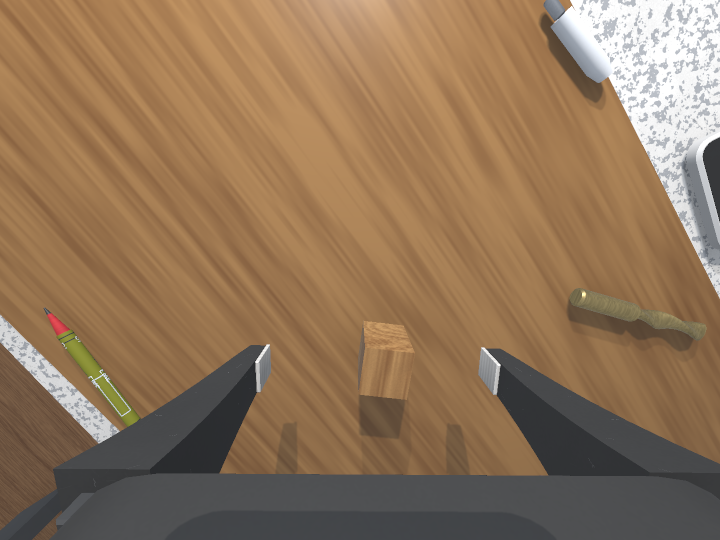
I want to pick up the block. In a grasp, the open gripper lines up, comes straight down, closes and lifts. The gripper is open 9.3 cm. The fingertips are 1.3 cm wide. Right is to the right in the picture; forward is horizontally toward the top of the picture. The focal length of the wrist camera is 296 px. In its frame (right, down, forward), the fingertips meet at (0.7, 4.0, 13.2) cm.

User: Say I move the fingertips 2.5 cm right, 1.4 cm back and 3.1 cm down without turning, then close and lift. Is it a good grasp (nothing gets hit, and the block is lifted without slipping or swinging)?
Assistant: Yes.
